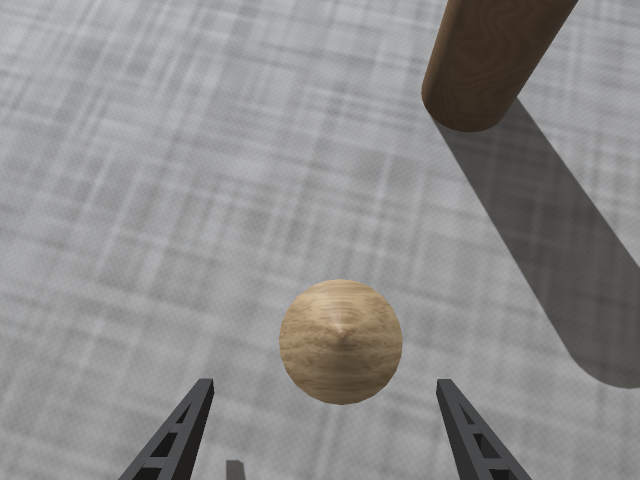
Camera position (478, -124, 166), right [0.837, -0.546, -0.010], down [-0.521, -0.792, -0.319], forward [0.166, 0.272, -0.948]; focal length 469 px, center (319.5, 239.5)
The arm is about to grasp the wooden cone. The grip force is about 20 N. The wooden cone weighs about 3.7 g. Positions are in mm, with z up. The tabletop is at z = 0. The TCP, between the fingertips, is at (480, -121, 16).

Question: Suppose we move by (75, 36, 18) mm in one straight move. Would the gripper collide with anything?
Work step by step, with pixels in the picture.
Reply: Path of the gripper's tip: (324, 386) to (462, 148)
Height above the table: 16 mm to 34 mm
Nothing is in the way.
Answer: No
